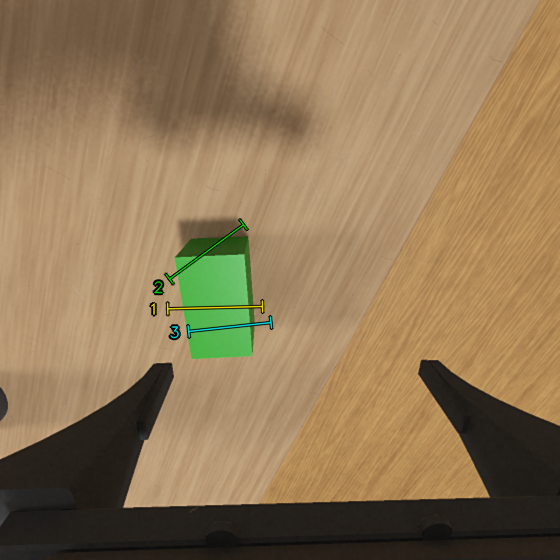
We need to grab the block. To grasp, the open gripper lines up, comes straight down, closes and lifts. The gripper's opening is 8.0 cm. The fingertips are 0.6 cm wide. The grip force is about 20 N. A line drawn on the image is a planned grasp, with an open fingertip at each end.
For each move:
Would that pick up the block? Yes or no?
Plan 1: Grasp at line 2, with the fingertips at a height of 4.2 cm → No
